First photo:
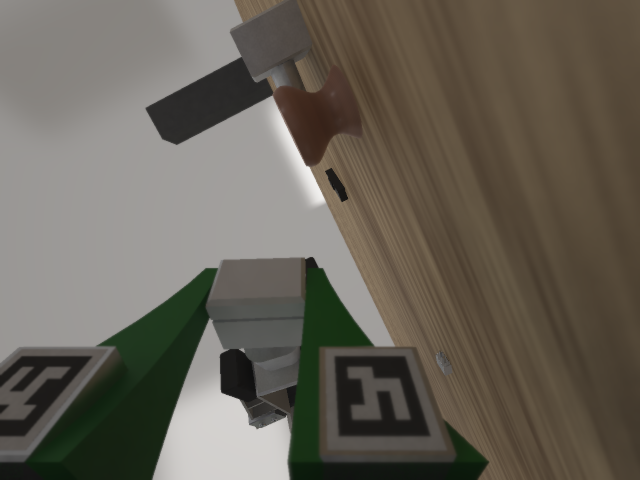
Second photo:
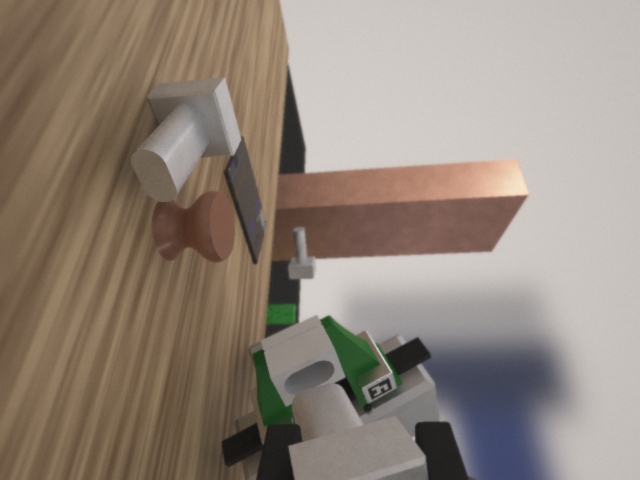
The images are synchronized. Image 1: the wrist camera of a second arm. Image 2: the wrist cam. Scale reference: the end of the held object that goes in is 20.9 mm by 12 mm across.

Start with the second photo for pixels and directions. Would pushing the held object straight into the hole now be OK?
No. Tilt the held object's rear end 21° away from the camera, pivoting on its leading end. Twist it 14° counterclockwise, as seen from its rear end. Then push it straight in.

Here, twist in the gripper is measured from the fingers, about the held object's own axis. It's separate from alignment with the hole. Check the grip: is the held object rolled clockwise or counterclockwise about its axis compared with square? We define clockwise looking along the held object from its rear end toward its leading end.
counterclockwise

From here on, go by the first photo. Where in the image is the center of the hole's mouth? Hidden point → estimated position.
(268,323)

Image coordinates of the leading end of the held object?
(271,341)

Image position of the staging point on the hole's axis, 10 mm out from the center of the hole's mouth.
(271,338)

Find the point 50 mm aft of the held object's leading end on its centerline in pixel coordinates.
(281,357)

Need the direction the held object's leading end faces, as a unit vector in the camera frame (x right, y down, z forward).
[0.05, -0.50, -0.87]

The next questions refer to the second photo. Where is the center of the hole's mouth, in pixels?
(309,377)

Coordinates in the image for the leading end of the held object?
(319,401)

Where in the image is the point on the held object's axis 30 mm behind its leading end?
(340,453)

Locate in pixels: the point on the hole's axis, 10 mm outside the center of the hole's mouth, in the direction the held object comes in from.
(317,396)

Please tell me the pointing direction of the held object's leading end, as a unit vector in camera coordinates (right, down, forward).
[-0.21, -0.08, 0.97]

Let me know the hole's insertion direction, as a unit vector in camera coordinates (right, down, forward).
[-0.31, -0.40, 0.86]

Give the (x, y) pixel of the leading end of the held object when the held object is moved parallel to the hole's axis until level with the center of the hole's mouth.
(310,378)

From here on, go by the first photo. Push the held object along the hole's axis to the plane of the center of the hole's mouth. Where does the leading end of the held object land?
(268,324)
